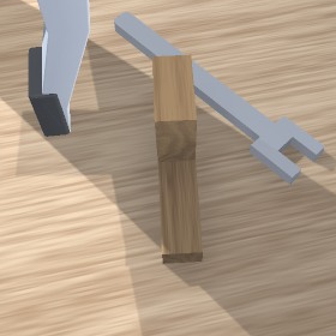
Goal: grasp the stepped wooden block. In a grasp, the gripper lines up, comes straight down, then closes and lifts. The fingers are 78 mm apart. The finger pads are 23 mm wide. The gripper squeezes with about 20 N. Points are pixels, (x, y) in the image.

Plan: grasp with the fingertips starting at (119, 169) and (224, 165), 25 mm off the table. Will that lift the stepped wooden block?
Yes.
